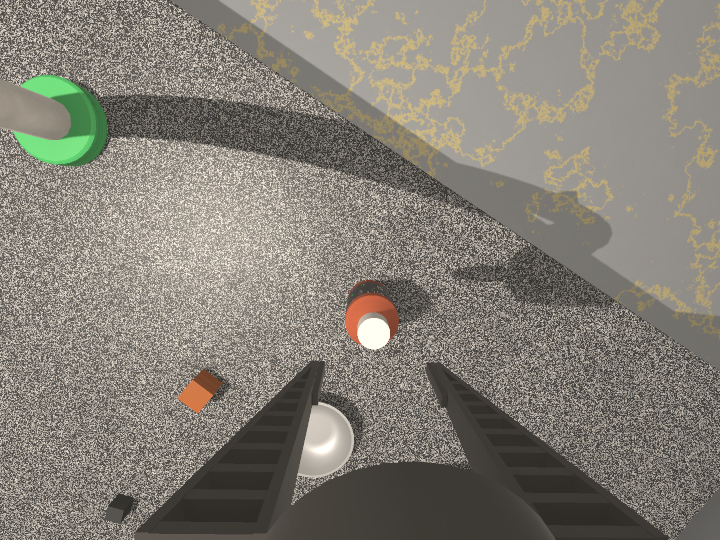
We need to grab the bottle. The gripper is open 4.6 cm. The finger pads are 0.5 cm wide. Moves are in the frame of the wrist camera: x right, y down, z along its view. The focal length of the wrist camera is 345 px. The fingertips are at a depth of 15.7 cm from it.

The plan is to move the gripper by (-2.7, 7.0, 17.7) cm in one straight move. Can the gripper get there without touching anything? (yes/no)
yes

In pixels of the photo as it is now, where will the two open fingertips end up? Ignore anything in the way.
(315, 387) and (363, 388)

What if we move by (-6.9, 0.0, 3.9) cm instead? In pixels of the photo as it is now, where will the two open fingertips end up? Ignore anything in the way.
(210, 347) and (292, 348)

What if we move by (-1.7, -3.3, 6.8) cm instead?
(309, 287) and (379, 288)

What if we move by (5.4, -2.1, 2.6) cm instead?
(431, 312) and (517, 313)

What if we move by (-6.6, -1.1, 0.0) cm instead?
(179, 341) and (280, 343)

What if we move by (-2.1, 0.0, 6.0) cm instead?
(301, 339) and (374, 340)

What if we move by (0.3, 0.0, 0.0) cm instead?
(332, 366) and (433, 367)

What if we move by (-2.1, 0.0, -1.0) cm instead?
(272, 372) and (380, 374)

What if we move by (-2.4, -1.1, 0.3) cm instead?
(274, 341) and (374, 343)
